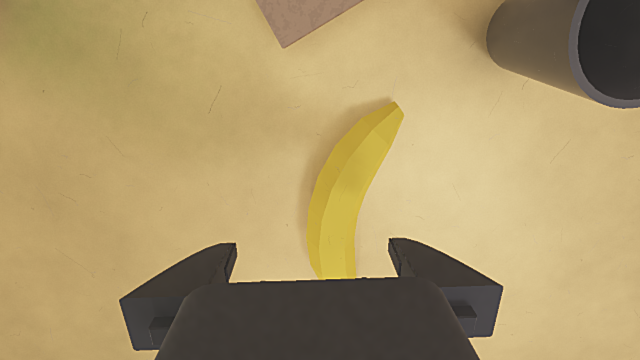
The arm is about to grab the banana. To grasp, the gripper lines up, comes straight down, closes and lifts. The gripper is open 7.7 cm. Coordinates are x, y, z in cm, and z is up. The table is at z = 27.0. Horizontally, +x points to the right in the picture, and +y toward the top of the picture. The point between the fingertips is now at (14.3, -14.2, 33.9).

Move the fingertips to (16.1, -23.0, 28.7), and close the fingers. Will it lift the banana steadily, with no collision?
No.

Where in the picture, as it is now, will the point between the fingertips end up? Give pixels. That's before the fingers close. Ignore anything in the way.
(337, 307)

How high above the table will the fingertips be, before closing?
1.7 cm
